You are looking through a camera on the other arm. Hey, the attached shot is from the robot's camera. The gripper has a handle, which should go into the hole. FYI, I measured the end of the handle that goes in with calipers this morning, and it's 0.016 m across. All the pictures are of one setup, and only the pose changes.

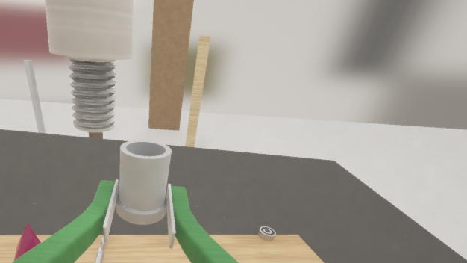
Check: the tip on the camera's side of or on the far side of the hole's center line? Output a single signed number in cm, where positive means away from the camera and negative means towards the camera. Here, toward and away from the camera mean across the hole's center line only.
-0.27
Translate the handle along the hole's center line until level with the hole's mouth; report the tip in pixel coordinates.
x=95, y=149

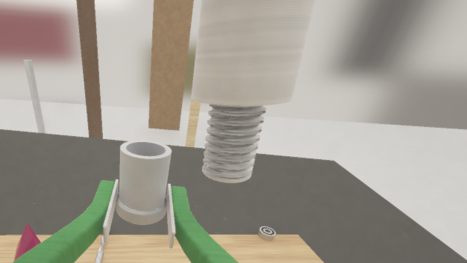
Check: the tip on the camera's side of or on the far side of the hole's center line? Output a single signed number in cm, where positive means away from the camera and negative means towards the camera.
-1.61
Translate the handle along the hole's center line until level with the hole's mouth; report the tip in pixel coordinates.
x=224, y=176

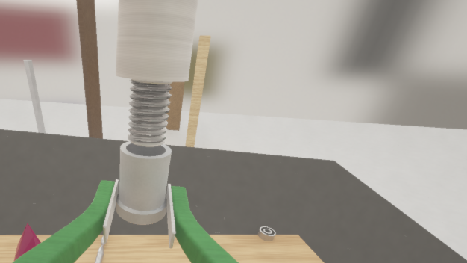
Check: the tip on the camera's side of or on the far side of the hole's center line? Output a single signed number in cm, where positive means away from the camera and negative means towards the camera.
0.00
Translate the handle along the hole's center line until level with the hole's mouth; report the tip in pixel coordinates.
x=145, y=148

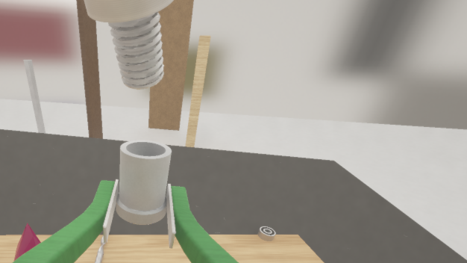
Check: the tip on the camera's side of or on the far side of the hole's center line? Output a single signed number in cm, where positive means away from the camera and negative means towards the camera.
0.30
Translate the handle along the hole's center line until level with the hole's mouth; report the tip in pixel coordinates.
x=138, y=145

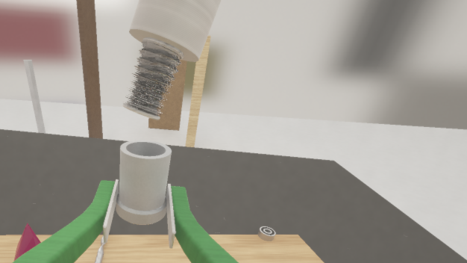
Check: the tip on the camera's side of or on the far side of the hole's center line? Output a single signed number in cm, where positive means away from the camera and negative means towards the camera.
0.01
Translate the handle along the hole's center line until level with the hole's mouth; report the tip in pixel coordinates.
x=138, y=147

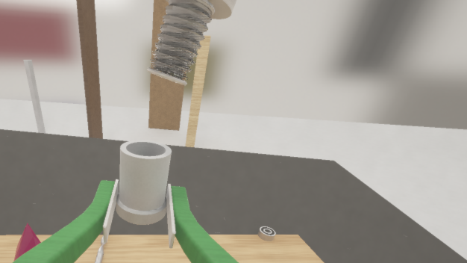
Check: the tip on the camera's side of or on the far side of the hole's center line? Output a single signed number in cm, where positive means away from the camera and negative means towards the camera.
0.22
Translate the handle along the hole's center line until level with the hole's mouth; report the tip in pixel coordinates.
x=158, y=147

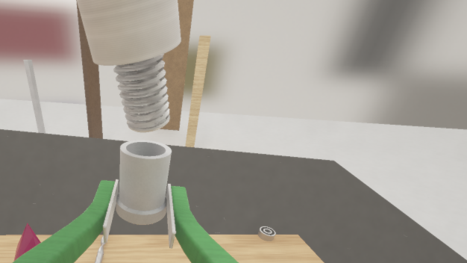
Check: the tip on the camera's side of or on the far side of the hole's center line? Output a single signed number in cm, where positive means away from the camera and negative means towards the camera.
-0.72
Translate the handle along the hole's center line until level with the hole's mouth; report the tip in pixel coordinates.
x=145, y=155
